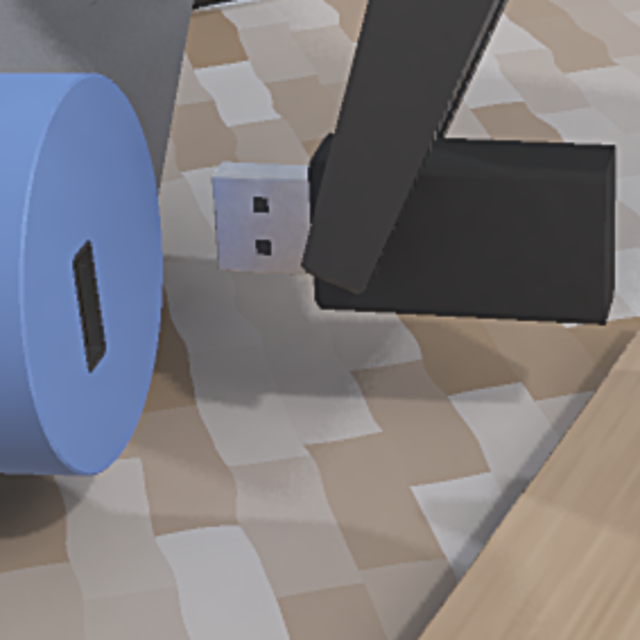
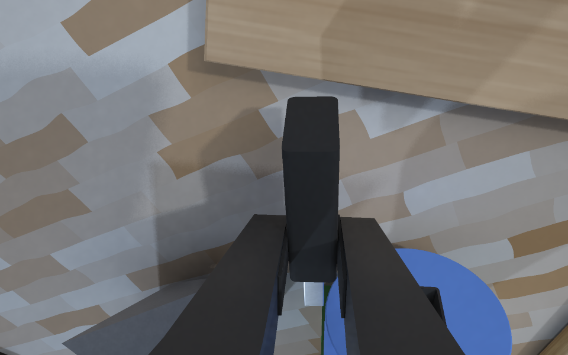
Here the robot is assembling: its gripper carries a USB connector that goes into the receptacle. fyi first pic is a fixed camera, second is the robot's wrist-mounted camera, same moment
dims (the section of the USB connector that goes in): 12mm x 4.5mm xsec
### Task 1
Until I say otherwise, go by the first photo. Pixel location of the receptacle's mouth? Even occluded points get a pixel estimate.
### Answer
(89, 306)
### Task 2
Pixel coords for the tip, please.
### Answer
(219, 216)
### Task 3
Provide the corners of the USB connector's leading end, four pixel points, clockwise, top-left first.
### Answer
(221, 160), (227, 255), (217, 271), (210, 175)
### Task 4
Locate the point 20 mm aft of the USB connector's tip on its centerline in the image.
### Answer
(388, 224)
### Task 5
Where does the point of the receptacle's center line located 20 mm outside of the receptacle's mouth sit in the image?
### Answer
(270, 310)
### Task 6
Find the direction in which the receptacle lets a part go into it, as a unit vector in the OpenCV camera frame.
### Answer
[-0.98, -0.03, 0.22]
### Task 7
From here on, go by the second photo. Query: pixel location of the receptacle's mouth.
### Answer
(430, 309)
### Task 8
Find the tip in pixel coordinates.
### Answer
(314, 285)
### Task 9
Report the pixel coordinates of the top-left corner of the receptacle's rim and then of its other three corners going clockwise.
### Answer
(417, 288), (436, 289), (445, 333), (424, 332)
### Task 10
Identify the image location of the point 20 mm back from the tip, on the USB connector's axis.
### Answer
(313, 224)
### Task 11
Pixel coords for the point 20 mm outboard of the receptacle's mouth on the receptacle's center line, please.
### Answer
(445, 255)
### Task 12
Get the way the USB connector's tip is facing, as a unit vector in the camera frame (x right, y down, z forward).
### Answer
[0.05, 0.79, 0.61]
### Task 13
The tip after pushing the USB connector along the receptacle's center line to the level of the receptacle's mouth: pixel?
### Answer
(314, 301)
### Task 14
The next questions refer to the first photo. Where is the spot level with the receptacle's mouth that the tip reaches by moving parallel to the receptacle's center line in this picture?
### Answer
(169, 215)
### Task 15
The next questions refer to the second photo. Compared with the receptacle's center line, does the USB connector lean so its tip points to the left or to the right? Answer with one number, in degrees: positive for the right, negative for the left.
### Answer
1
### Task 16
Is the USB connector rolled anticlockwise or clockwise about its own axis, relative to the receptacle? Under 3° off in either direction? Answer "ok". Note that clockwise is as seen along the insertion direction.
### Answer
ok
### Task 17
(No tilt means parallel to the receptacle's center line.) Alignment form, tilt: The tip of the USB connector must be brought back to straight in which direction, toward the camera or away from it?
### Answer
The tip must be brought back 2° away from the camera.
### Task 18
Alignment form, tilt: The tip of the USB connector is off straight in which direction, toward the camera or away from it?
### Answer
The tip is off straight by 2° toward the camera.
